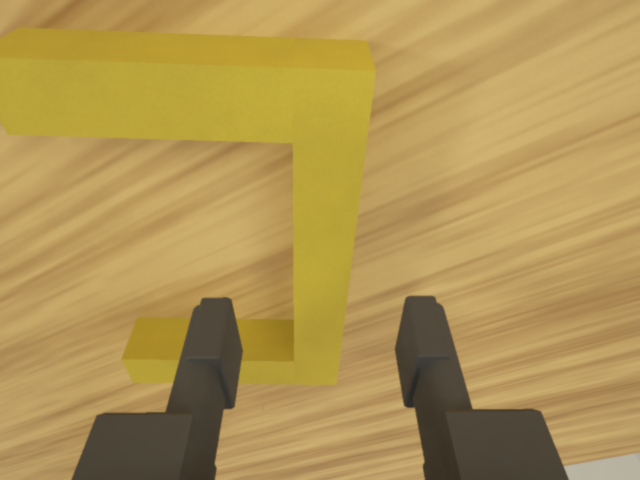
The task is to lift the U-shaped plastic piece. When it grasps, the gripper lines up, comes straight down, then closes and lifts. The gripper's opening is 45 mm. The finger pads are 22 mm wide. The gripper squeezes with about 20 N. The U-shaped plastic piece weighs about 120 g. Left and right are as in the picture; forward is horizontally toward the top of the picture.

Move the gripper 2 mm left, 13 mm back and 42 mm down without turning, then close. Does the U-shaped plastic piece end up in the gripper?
Yes

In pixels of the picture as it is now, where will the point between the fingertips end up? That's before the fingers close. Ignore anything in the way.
[314, 254]

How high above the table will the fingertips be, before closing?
10 mm
